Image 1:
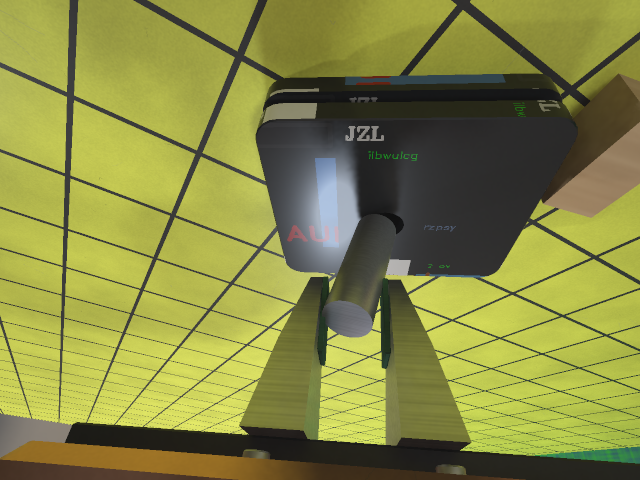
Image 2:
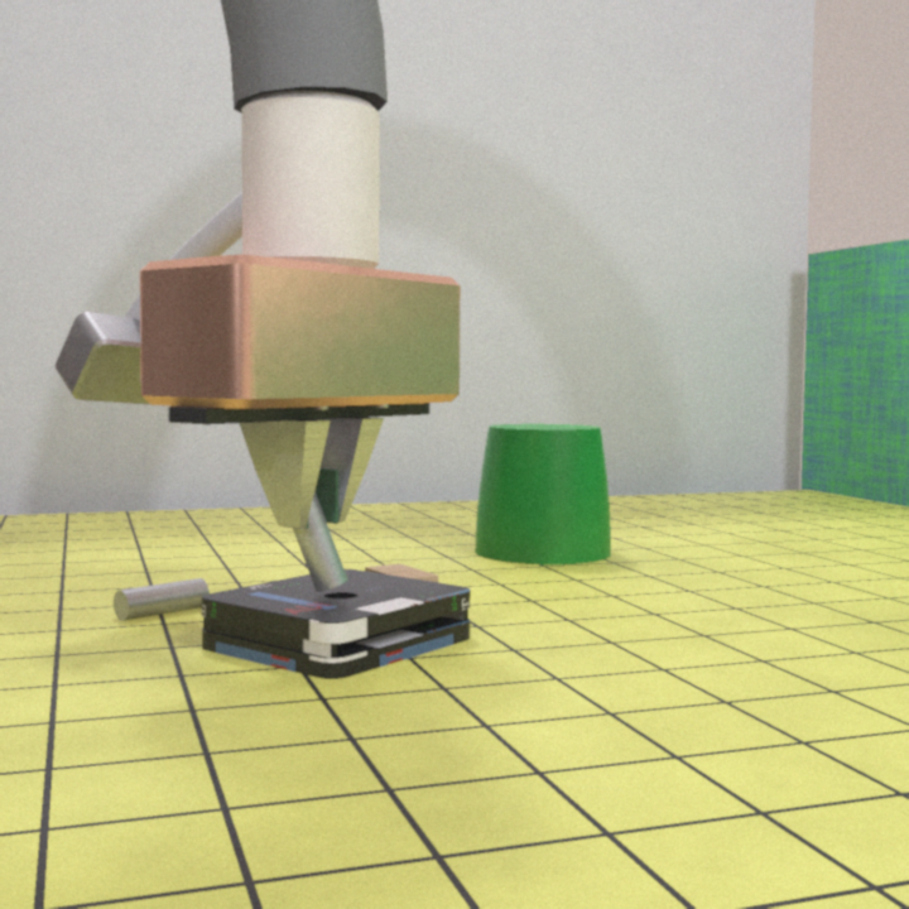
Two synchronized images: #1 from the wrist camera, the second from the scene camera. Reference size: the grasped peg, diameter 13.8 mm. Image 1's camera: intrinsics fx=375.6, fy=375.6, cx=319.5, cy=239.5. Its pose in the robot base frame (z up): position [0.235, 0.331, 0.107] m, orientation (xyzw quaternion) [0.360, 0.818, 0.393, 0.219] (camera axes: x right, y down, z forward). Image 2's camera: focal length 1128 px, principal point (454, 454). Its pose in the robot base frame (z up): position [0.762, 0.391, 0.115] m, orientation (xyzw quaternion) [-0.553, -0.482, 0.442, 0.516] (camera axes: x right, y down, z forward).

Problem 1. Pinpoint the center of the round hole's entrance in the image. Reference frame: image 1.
(383, 225)

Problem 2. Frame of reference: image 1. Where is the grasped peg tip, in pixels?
(376, 230)

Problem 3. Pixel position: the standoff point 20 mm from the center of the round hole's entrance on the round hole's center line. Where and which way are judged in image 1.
(385, 272)

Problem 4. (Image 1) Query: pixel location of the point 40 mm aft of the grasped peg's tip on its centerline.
(348, 314)

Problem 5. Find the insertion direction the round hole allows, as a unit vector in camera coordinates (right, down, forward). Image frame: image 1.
[0.08, -0.80, 0.60]

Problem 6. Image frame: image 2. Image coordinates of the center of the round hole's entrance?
(341, 595)

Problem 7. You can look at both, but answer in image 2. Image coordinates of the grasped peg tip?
(332, 585)

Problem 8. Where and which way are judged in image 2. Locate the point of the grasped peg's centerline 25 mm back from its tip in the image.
(310, 528)

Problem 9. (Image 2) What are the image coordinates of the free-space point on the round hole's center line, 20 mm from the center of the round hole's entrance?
(341, 547)

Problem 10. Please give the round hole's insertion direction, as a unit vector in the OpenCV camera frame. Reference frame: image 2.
[-0.01, 1.00, 0.08]

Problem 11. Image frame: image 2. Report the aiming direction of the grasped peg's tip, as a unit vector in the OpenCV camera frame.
[0.34, 0.94, 0.07]

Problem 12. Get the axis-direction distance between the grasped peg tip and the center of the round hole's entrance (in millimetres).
4.3 mm

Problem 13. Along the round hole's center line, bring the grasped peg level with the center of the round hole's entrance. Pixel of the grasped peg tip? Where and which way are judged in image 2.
(332, 596)

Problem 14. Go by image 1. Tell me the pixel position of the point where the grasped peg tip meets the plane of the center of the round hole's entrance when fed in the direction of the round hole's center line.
(376, 221)

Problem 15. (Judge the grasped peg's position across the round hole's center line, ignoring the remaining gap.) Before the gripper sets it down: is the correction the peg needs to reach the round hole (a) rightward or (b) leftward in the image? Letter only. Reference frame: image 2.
a

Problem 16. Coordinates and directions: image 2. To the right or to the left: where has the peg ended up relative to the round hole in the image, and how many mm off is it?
To the left, 3.6 mm

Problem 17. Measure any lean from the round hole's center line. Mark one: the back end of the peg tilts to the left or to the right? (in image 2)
left

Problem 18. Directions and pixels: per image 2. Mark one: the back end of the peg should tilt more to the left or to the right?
right

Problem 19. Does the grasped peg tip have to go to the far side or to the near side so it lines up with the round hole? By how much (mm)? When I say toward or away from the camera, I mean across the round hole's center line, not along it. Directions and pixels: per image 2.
far side, 0.6 mm

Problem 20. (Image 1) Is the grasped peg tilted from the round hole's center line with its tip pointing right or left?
right

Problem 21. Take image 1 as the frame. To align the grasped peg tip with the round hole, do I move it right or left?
right

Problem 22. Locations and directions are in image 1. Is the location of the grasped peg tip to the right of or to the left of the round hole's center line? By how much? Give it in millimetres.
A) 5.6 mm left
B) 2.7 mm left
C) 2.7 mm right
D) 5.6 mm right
B
